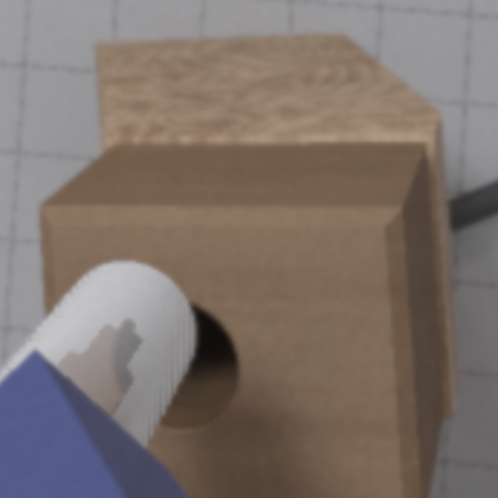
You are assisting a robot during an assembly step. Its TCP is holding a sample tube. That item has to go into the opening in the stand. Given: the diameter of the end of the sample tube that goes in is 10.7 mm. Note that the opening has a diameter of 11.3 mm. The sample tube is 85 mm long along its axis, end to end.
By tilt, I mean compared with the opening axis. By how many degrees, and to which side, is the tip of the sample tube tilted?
2° to the left
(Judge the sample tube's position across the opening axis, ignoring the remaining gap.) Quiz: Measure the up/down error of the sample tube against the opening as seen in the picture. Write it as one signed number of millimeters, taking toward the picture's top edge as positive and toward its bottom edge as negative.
+9.3 mm
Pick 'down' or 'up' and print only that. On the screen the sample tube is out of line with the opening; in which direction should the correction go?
down
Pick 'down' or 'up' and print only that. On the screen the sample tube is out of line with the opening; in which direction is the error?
up
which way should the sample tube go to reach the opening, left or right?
left
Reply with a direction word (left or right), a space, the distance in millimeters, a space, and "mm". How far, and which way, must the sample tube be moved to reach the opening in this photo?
left 0.6 mm
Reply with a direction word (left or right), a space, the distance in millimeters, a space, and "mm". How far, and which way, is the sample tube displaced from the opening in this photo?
right 0.6 mm
